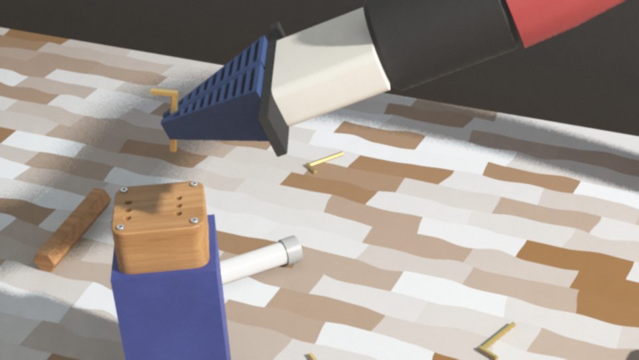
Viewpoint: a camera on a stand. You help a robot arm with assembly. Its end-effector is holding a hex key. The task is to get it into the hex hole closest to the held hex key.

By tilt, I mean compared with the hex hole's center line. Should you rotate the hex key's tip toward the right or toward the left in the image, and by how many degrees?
Toward the right, 8°
